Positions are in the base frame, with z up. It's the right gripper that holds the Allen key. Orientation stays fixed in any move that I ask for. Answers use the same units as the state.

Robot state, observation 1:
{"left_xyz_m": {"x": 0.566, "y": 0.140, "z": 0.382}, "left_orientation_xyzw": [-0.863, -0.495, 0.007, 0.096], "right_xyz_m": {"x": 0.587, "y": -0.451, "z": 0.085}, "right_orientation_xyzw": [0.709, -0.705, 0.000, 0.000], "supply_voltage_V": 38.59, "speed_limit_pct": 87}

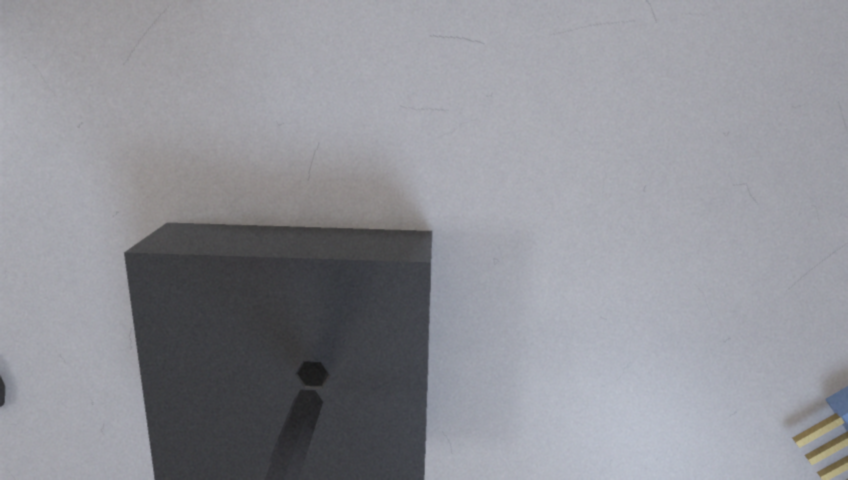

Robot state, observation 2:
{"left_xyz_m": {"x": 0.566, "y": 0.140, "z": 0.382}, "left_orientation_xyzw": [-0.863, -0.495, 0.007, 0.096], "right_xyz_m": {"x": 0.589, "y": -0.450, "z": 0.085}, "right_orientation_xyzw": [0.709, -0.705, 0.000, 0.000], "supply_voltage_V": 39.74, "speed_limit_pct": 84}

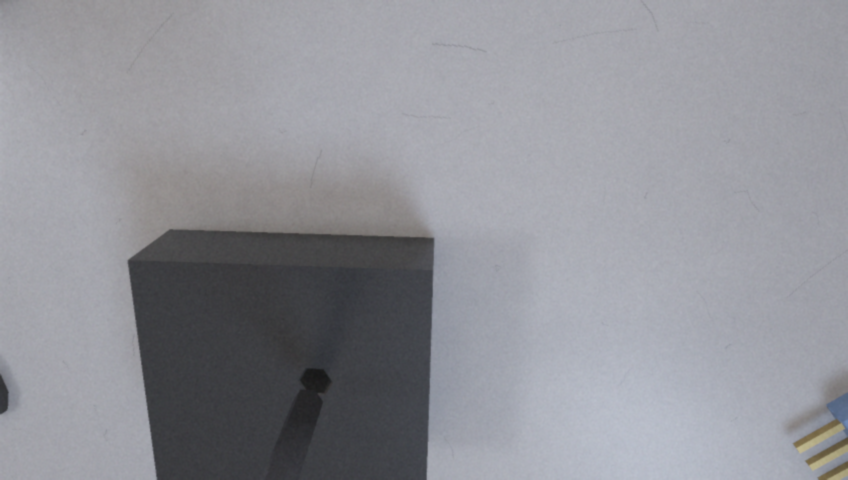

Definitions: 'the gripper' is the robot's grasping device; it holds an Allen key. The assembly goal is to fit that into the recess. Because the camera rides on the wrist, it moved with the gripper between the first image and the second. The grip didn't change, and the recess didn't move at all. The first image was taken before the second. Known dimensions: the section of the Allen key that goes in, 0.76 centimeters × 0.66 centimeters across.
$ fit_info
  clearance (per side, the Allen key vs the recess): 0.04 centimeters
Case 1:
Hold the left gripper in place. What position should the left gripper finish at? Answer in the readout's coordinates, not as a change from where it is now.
{"x": 0.566, "y": 0.140, "z": 0.382}

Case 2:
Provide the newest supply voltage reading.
39.74 V

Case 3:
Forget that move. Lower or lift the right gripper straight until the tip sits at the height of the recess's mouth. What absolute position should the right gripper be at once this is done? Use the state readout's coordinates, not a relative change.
{"x": 0.589, "y": -0.450, "z": 0.076}
